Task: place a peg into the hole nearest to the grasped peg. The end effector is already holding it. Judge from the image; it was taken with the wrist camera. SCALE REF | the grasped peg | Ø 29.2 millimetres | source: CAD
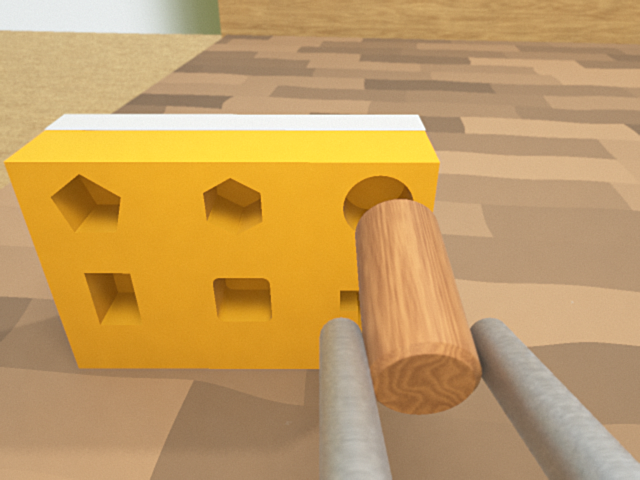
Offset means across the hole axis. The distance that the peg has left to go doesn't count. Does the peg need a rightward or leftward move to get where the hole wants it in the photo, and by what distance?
Leftward, 4.8 mm
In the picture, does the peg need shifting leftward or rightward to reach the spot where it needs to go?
It needs shifting leftward.
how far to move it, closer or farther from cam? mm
farther, 8.4 mm
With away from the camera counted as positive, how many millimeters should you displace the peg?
8.4 mm
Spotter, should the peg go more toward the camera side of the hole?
No
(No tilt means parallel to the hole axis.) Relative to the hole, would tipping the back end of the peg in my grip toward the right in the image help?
Yes
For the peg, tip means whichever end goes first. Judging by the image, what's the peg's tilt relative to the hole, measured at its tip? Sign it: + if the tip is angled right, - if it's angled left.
2°
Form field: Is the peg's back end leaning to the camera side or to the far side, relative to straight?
The back end leans 6° to the far side.
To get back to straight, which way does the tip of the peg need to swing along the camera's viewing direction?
Away from the camera
